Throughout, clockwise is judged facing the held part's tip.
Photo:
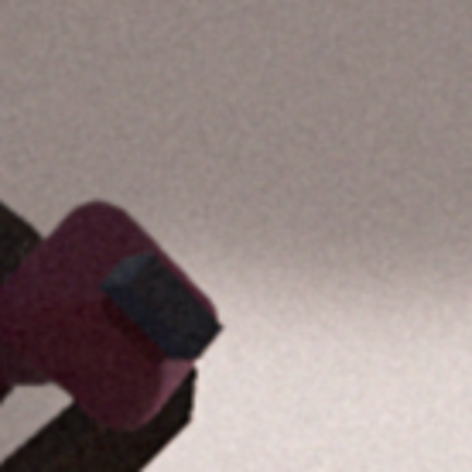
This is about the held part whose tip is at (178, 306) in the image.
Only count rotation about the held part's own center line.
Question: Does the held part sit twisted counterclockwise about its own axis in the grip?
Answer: no
